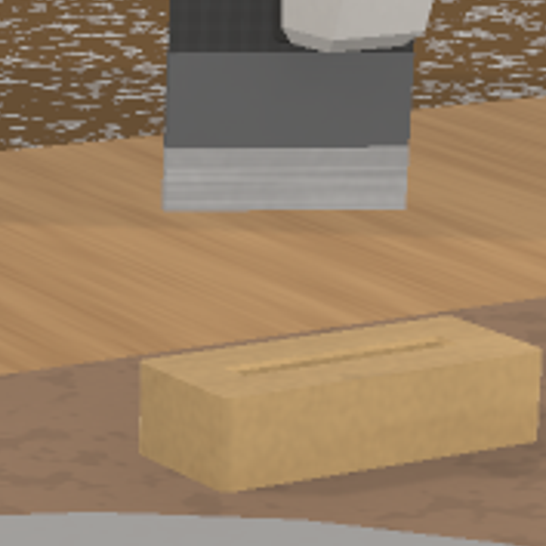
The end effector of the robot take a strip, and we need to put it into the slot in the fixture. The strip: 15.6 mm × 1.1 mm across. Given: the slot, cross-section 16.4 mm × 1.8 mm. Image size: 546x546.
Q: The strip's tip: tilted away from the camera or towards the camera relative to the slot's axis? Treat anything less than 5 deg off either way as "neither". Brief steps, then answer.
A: Tip at x=283, y=208
10 mm back along its center line: x=291, y=51
If it were straight, that would be at x=289, y=52
The difference has a component of 0.6 px away from the camera
At about 2.83 px/mm, that's 0.6 / 2.83 = 0.2 mm
Its rear end leans asin(0.2 / 10) = 1° that way, so its tip points towards the camera
Answer: neither
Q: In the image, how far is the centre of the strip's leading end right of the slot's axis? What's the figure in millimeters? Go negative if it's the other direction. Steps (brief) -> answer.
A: Tip at x=283, y=208, slot at x=342, y=355
Gap along the axis ≈ 10.5 mm
Pushed straight in, it lands at x=278, y=367
Its miss has a component of 64.1 px left
Scale that way ≈ 15.44 px/mm
Offset = 64.1 / 15.44 = 4.2 mm
Answer: -4.2
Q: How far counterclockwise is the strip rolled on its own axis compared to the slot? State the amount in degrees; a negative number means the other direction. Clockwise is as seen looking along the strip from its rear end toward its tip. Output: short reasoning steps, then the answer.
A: Across its tip, its midline runs from x=163, y=209 to x=403, y=207
Matched to the slot, that would run from x=180, y=218 to x=383, y=198
So it's rolled about 22° clockwise
Answer: -22
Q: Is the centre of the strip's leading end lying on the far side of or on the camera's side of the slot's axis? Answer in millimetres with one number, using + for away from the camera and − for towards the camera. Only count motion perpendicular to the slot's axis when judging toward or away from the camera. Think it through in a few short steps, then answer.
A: Tip at x=283, y=208, slot at x=342, y=355
Gap along the axis ≈ 10.5 mm
Pushed straight in, it lands at x=278, y=367
Its miss has a component of 14.2 px towards the camera
Scale that way ≈ 3.94 px/mm
Offset = 14.2 / 3.94 = 3.6 mm
Answer: -3.6
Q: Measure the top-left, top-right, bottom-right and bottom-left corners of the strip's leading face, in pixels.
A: x=161, y=207, x=401, y=205, x=405, y=209, x=164, y=211
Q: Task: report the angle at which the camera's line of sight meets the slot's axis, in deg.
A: 75 deg
